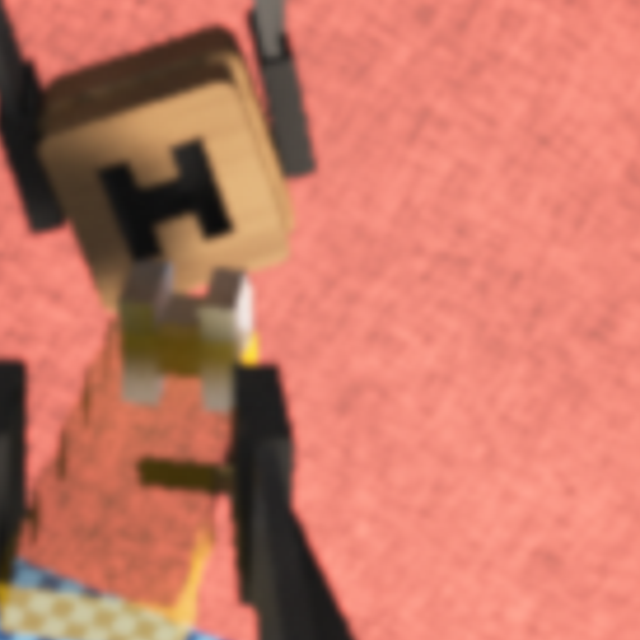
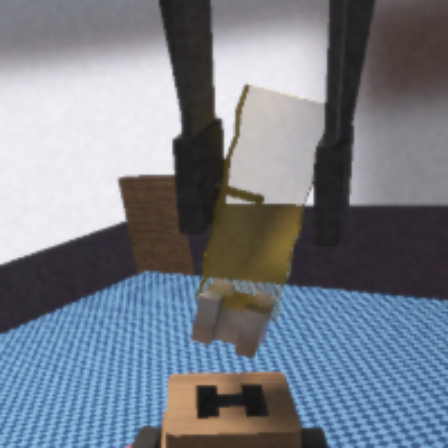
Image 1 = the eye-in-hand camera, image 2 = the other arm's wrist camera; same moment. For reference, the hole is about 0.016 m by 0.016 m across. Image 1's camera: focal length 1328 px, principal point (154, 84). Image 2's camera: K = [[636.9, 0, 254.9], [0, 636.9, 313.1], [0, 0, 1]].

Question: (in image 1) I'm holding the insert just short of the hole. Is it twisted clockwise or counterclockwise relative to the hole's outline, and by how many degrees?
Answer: Clockwise, 17 degrees.

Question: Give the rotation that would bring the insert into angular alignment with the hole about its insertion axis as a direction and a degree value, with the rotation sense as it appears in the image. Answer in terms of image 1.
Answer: anticlockwise 17 deg

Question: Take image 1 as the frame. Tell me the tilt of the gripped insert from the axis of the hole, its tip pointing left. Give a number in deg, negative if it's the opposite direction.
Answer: -12

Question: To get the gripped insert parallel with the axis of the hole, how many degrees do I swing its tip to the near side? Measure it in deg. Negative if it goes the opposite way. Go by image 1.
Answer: -3

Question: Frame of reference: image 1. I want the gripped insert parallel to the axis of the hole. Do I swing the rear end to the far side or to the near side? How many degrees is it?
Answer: 3° to the near side

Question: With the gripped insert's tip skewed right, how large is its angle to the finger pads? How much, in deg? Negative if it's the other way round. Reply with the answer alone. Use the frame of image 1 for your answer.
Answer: 11

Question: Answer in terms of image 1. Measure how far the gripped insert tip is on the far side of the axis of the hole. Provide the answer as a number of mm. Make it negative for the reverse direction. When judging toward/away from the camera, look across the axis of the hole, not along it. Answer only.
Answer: 12.2
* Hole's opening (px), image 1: (166, 201)
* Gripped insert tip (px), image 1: (194, 311)
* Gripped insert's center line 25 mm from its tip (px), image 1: (156, 419)
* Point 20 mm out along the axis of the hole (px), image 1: (166, 266)
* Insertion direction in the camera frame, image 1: [0.01, -0.33, 0.94]
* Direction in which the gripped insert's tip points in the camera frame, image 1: [0.21, -0.37, 0.90]
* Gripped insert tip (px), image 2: (229, 338)
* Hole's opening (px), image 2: (230, 400)
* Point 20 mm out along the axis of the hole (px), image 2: (232, 320)
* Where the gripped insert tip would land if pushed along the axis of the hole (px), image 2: (228, 376)
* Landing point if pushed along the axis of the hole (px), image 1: (192, 277)

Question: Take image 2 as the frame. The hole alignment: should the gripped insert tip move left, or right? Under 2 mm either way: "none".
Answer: none

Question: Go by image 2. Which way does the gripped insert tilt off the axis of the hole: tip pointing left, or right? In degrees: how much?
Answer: 12° left

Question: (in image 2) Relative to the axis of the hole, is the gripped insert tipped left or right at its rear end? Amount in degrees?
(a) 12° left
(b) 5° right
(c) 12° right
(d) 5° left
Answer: c
